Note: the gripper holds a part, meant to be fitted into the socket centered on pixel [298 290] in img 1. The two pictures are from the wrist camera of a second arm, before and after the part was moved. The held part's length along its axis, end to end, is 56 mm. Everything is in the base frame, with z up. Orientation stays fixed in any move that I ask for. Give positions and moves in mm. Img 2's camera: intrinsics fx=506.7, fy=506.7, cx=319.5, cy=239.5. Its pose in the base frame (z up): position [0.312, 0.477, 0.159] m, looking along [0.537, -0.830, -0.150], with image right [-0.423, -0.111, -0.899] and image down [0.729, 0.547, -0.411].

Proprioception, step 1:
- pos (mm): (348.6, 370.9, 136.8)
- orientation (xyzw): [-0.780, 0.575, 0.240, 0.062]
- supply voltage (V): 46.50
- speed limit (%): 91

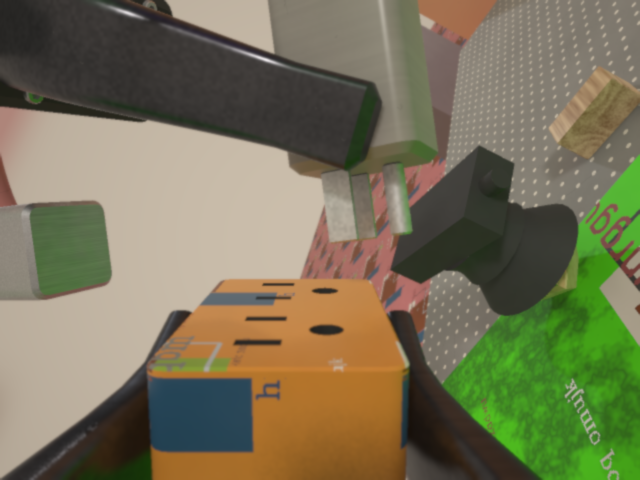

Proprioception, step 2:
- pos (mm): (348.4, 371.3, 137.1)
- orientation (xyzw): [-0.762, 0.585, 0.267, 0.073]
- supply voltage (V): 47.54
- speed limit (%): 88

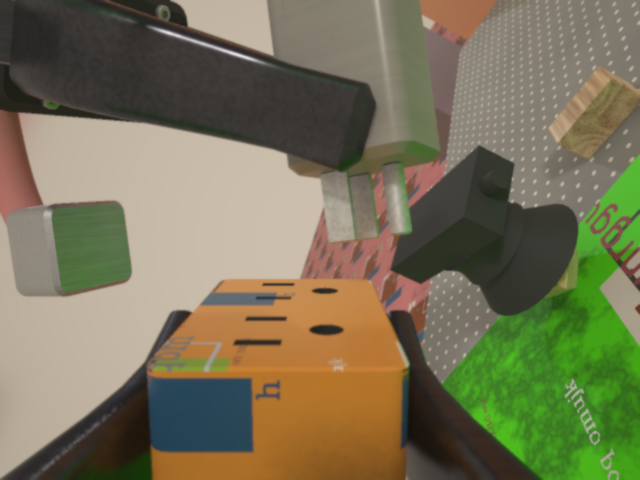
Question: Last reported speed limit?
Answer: 88%

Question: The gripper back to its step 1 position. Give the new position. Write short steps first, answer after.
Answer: Now at (348.4, 371.3, 137.1)
Move by (0.2, -0.4, -0.3)
x: 348.4 + 0.2 = 348.6
y: 371.3 - 0.4 = 370.9
z: 137.1 - 0.3 = 136.8
Answer: (348.6, 370.9, 136.8)

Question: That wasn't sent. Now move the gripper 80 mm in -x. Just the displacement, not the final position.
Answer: (-80.0, 0.0, 0.0)
